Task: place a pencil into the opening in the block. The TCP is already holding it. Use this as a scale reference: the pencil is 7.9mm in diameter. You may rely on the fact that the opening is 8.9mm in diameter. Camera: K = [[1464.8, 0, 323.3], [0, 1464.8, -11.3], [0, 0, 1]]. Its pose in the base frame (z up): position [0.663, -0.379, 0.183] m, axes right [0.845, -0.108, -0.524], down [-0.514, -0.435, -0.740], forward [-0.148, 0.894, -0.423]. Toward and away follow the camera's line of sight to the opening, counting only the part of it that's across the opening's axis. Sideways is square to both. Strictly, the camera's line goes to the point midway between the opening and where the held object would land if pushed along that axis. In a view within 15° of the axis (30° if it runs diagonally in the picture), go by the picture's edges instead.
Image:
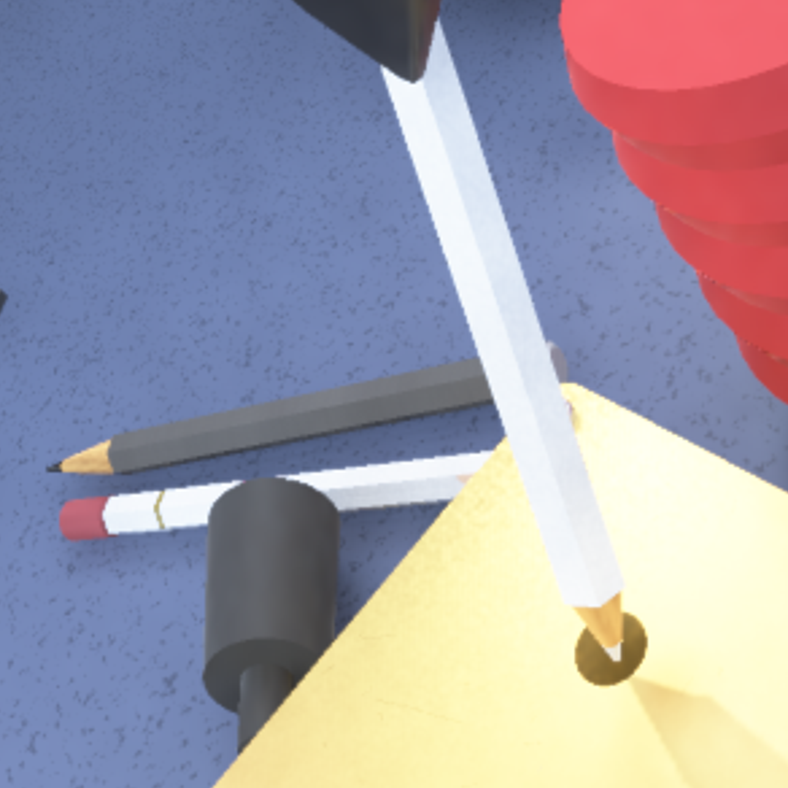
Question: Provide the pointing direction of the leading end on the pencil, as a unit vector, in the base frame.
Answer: [-0.23, -0.25, -0.94]

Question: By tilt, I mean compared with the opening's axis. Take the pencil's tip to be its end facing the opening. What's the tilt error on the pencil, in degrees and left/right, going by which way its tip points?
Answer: 17° left

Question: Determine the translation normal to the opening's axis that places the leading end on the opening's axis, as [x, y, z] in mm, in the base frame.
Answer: [-0.7, 2.8, 0.0]

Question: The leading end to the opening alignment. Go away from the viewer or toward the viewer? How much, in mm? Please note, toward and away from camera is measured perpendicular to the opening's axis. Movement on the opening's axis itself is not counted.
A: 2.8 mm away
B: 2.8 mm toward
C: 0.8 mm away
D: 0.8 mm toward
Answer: A

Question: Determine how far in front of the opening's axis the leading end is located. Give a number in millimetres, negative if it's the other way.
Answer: 2.8

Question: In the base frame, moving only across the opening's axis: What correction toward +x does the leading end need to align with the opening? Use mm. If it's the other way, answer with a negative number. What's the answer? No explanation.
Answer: -0.7

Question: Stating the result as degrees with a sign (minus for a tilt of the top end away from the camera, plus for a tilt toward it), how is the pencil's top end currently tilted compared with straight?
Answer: -10°

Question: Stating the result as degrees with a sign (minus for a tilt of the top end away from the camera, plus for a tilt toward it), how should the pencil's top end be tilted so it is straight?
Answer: +10°

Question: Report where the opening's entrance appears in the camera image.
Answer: (610, 647)

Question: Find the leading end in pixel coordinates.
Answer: (617, 658)

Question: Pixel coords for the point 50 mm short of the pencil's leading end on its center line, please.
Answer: (480, 253)

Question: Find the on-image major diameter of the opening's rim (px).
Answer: 81 px

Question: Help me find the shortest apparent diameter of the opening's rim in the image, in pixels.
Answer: 67 px

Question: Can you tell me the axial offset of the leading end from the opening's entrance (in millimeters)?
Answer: 1.5 mm

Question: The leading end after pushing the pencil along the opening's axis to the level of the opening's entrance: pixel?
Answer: (623, 666)

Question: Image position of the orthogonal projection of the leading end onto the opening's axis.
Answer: (604, 640)
